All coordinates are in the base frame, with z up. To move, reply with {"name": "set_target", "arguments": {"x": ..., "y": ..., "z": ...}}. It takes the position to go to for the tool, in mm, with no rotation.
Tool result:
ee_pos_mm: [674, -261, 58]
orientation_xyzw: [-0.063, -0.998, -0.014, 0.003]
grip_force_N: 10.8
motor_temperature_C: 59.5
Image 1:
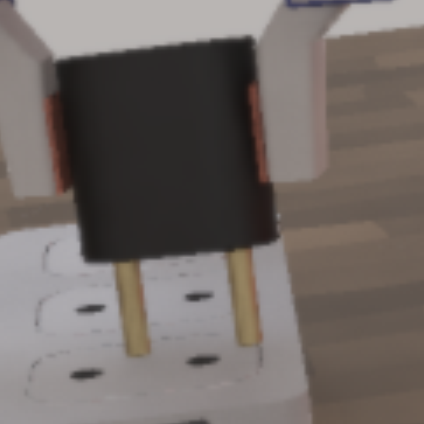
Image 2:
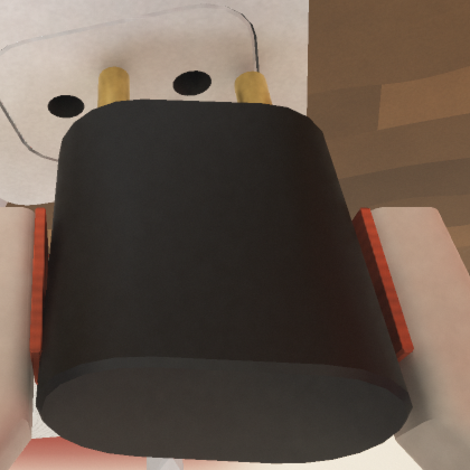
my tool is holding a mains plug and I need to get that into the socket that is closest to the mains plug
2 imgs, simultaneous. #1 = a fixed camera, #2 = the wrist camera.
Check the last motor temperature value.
59.5 C
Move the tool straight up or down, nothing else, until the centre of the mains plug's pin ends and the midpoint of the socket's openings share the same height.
{"name": "set_target", "arguments": {"x": 674, "y": -261, "z": 57}}
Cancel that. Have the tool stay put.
{"name": "set_target", "arguments": {"x": 674, "y": -261, "z": 58}}
